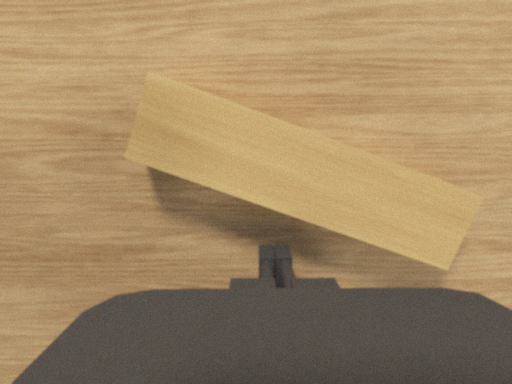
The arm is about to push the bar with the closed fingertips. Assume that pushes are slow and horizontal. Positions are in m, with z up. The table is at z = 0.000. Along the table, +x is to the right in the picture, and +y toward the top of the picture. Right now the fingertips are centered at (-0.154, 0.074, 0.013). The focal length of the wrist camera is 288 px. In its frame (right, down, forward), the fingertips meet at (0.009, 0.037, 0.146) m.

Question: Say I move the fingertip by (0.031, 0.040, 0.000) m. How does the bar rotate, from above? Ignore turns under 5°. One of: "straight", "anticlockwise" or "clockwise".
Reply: anticlockwise
